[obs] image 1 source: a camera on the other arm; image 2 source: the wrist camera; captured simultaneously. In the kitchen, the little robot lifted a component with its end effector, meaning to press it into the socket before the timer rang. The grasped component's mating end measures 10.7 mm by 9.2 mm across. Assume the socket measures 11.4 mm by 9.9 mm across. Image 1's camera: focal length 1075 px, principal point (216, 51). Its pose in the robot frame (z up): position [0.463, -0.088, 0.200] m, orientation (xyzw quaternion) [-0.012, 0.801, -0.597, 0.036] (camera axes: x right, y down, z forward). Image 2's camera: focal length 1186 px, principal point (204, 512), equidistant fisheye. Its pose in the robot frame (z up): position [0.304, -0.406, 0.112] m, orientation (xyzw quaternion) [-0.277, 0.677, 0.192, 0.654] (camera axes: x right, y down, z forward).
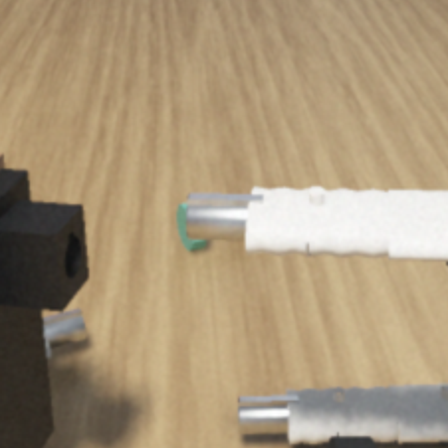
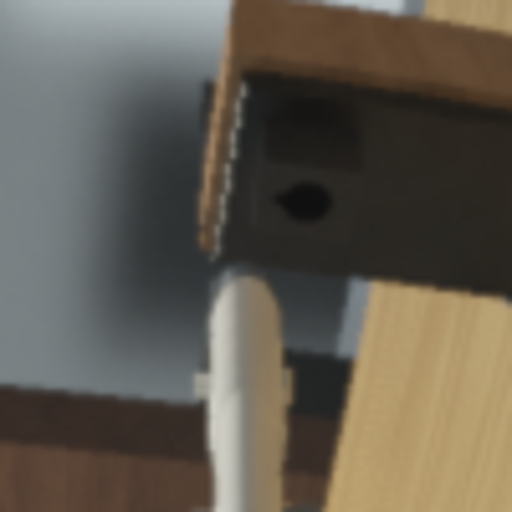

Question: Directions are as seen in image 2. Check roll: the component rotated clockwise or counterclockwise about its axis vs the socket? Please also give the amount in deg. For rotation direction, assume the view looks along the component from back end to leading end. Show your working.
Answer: Across its leading end, its midline runs from (216, 285) to (274, 285)
Matched to the socket, that would run from (216, 281) to (274, 288)
So it's rolled about 8° counterclockwise
Answer: 8° counterclockwise
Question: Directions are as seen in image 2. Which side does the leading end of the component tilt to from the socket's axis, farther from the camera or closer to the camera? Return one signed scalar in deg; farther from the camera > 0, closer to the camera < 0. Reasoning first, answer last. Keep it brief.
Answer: Leading end at (245, 285)
50 mm back along its center line: (248, 476)
If it were straight, that would be at (241, 505)
The difference has a component of 27.5 px closer to the camera
At about 4.53 px/mm, that's 27.5 / 4.53 = 6.1 mm
Its back end leans asin(6.1 / 50) = 7° that way, so its leading end points farther from the camera
Answer: 7
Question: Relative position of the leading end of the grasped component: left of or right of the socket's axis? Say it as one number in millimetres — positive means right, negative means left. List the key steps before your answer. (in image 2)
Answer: Leading end at (245, 285), socket at (307, 202)
Gap along the axis ≈ 29.0 mm
Pushed straight in, it lands at (246, 190)
Its miss has a component of 59.9 px left
Scale that way ≈ 5.18 px/mm
Offset = 59.9 / 5.18 = 11.6 mm
Answer: -11.6
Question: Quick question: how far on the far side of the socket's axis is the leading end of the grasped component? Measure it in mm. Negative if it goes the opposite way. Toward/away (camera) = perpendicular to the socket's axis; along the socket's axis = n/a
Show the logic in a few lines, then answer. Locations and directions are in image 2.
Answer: Image 2: leading end at (245, 285), socket at (307, 202)
Image 1: leading end at (189, 218), socket at (73, 257)
Let g be the gap along the axis, d the offset away from image 2's camera, and s the offset to the right in image 2
s ≈ -11.6 mm
In image 2 it looks 13.9 mm out along the axis: 0.58 g + 0.81 d + 0.03 s = 13.9
In image 1 it looks 25.0 mm out along the axis: 0.93 g - 0.29 d + 0.24 s = 25.0
Solving: g = 28.9 mm, d = -3.1 mm
Answer: -3.1
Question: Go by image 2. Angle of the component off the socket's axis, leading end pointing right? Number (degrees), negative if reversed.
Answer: -1
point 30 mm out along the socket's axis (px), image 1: (194, 268)
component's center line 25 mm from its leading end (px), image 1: (299, 221)
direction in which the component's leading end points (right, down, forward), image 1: [-0.99, 0.00, 0.15]
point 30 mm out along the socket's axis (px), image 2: (312, 302)
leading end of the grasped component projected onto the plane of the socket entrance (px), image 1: (70, 209)
